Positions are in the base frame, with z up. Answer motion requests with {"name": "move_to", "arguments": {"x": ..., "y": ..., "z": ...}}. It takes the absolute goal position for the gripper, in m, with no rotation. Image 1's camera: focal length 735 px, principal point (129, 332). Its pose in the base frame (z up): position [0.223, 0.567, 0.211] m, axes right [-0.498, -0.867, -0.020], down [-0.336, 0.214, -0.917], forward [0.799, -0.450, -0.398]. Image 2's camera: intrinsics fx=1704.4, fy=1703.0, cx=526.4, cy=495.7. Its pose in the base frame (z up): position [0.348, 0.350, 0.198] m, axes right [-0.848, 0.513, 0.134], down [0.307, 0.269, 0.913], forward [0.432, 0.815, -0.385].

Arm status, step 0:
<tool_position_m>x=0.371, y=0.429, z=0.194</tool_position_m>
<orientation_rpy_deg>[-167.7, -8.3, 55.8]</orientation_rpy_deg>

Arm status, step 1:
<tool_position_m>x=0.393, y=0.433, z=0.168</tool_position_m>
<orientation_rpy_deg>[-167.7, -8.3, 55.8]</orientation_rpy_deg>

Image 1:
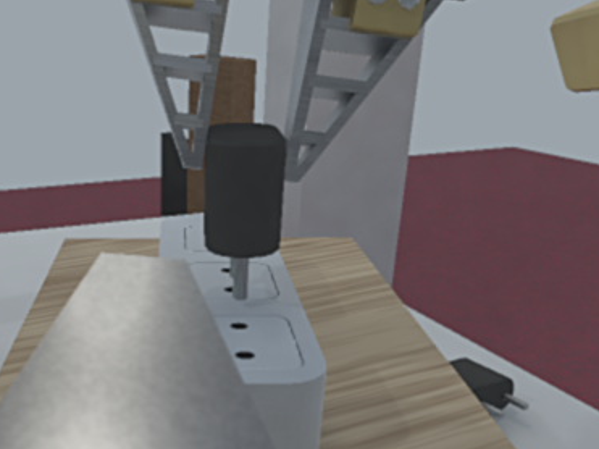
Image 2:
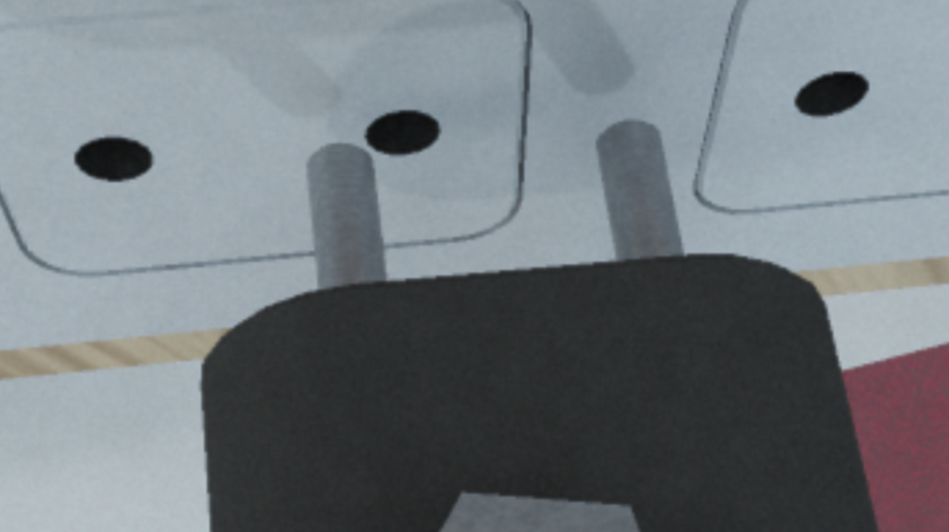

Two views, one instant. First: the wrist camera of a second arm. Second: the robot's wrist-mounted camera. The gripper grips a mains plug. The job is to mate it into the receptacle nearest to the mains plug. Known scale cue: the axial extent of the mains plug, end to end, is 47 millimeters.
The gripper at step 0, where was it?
x=0.371, y=0.429, z=0.194

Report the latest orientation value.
[-167.7, -8.3, 55.8]

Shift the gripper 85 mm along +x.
{"name": "move_to", "arguments": {"x": 0.478, "y": 0.433, "z": 0.168}}
